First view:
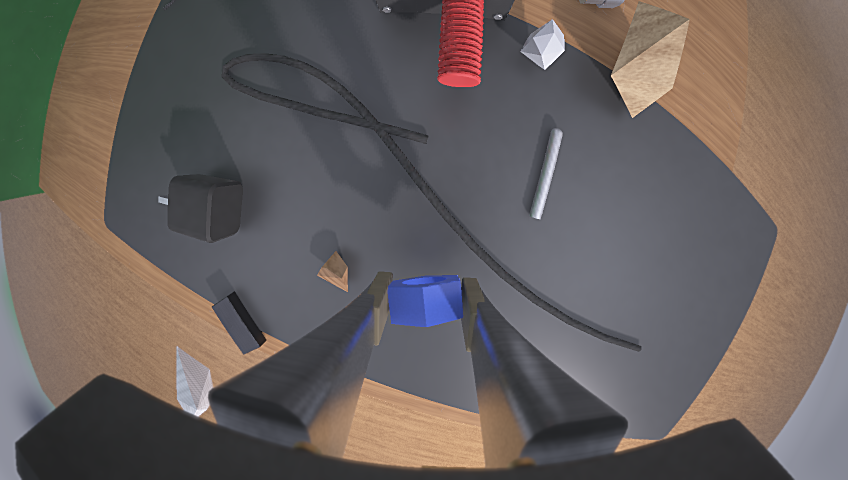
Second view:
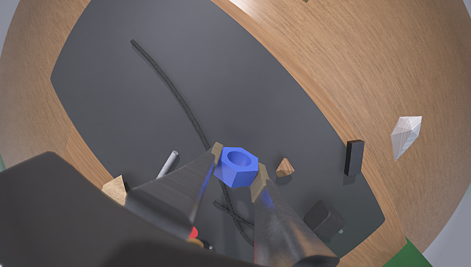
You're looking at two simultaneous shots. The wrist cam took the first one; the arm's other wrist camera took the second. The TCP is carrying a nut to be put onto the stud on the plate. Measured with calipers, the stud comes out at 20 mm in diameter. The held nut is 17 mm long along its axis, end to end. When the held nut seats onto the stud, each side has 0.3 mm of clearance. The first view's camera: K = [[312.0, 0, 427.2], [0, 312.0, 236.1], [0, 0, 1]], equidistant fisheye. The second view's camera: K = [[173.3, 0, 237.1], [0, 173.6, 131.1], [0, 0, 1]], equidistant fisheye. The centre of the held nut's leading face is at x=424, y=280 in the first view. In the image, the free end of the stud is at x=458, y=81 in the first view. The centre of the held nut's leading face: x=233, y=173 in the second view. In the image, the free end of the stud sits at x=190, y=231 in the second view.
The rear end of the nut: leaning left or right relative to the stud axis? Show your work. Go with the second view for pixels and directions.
Leading end at x=233, y=173
10 mm back along its center line: x=236, y=165
If it were straight, that would be at x=238, y=164
The difference has a component of 1.6 px left
At about 1.19 px/mm, that's 1.6 / 1.19 = 1.3 mm
Its rear end leans asin(1.3 / 10) = 7° that way, so its leading end points right
=> left
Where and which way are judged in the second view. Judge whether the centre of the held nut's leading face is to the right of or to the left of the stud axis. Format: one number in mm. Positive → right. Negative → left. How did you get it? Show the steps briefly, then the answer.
Leading end at x=233, y=173, stud at x=190, y=231
Gap along the axis ≈ 91.5 mm
Pushed straight on, it lands at x=197, y=236
Its miss has a component of 8.8 px right
Scale that way ≈ 0.9 px/mm
Offset = 8.8 / 0.9 = 9.8 mm
=> 9.8
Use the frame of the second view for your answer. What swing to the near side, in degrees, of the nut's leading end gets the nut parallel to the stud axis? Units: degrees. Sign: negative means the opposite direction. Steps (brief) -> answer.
If it were straight, the nut would be seen about 66° from end-on
It's seen about 52° from end-on
Its rear end leans 66 - 52 = 14° to the near side, so its leading end points to the far side
=> 14
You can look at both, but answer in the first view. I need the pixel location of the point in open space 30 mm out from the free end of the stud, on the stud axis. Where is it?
x=454, y=146
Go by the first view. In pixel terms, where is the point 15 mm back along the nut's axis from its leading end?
x=427, y=311
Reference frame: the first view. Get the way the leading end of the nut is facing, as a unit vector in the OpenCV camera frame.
[-0.09, -1.00, 0.00]
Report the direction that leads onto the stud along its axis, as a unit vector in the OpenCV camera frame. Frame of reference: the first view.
[0.07, -0.98, -0.21]
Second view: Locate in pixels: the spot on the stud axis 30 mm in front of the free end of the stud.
x=199, y=214
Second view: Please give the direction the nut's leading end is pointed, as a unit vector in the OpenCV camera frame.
[-0.29, 0.87, 0.41]
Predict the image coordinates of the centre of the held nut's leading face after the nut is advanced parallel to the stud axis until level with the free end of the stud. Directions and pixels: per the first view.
x=437, y=78
